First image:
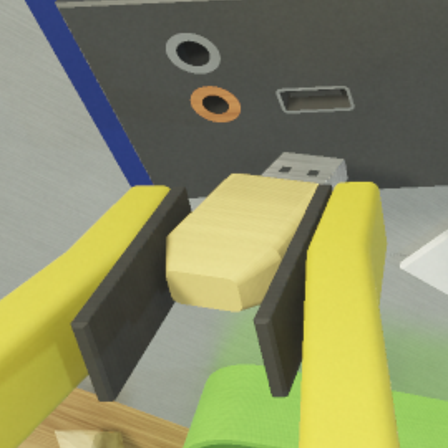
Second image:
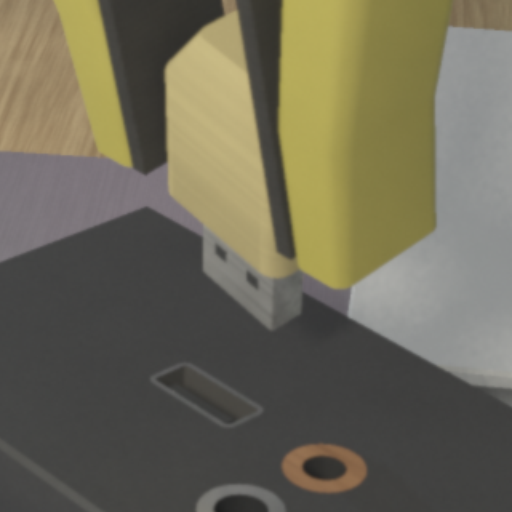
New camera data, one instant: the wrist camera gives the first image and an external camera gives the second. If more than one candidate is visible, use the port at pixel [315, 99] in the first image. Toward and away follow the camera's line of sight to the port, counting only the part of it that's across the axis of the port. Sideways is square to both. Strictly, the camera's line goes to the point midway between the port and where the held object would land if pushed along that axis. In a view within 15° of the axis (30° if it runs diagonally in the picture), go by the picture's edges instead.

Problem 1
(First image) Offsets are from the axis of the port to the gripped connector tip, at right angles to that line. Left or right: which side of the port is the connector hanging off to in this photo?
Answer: right
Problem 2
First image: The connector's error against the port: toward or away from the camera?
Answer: Away
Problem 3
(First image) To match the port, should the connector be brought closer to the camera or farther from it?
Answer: Closer
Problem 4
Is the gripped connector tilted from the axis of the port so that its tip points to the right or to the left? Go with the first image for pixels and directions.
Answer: right
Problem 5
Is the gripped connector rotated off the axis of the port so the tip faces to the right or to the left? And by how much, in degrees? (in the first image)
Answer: right, 16°
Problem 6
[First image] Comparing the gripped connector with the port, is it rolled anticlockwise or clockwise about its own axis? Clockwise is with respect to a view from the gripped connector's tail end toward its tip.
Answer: clockwise
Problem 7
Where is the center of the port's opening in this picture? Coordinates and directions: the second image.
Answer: (206, 394)
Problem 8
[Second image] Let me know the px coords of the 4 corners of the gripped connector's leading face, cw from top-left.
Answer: (201, 271), (232, 253), (302, 313), (271, 333)
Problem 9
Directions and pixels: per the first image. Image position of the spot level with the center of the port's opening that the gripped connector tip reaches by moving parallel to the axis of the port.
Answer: (327, 126)
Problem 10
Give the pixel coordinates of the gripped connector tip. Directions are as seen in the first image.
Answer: (316, 165)
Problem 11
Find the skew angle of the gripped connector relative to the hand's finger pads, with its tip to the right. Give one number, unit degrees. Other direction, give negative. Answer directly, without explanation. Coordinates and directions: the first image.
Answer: +12
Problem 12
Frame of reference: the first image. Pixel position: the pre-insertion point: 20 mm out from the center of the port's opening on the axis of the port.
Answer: (289, 176)
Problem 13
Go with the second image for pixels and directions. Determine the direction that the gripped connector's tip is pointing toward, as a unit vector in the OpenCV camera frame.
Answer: [0.02, 0.67, 0.74]
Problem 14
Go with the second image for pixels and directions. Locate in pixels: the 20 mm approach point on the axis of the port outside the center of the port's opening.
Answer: (212, 236)
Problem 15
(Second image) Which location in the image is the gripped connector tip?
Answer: (251, 292)
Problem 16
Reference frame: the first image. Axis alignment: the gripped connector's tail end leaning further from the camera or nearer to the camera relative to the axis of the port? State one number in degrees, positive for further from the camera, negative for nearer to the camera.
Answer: -7
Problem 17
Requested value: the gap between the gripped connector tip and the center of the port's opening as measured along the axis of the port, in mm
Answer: 10.4 mm
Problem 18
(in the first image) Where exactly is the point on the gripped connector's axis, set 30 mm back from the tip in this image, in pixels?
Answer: (224, 268)
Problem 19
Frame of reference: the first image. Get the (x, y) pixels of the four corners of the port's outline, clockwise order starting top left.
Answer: (279, 91), (345, 88), (351, 107), (286, 110)
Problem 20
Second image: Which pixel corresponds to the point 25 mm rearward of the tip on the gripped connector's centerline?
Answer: (254, 126)
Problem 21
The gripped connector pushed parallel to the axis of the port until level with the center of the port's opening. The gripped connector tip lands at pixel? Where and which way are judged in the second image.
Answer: (247, 371)
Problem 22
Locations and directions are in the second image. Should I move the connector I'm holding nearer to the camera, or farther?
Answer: I should move it nearer.
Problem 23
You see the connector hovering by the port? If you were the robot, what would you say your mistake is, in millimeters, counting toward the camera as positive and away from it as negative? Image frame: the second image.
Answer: -5.2 mm
